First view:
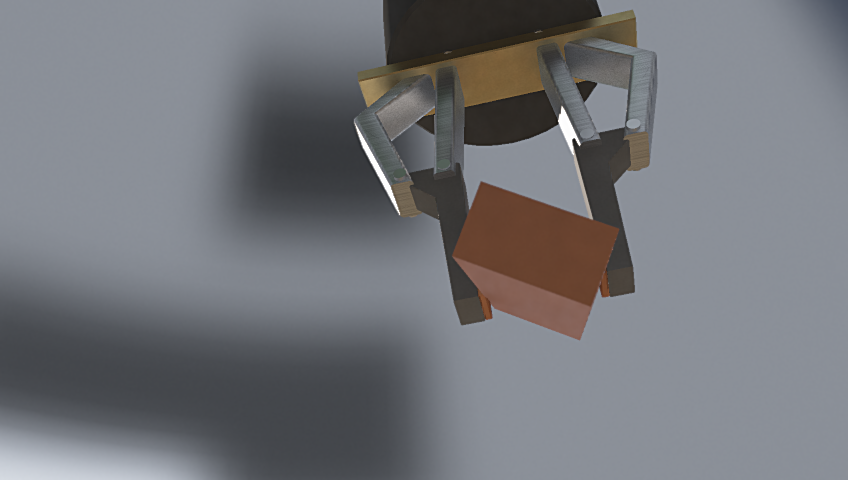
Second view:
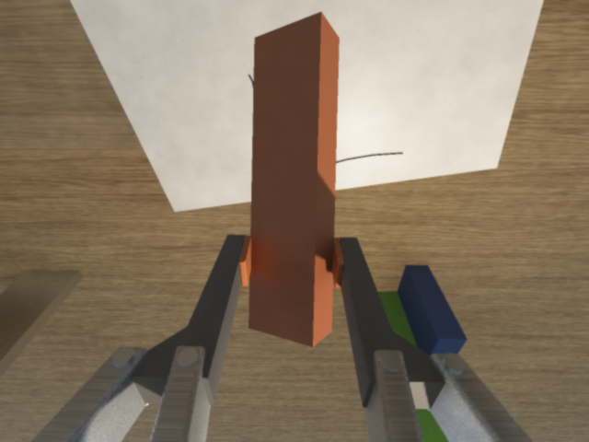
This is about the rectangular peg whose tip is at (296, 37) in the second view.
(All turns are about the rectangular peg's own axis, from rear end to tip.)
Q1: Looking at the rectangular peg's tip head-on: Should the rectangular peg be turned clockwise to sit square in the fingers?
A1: No

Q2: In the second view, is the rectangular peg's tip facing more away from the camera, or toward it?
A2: Away

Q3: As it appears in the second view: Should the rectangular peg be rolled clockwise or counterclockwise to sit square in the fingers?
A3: Clockwise

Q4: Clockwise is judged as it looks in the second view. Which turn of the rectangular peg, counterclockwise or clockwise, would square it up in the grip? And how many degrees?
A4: 31.4° clockwise
